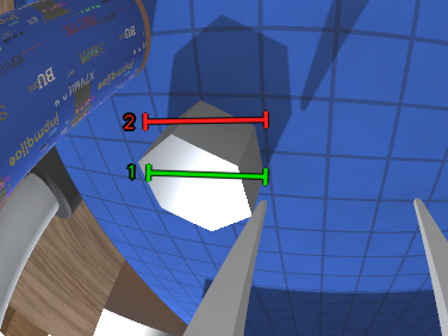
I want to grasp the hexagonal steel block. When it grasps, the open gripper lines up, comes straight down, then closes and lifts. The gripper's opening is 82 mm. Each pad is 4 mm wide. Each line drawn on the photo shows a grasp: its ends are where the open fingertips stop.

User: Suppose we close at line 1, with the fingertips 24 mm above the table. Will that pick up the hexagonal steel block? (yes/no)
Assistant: yes
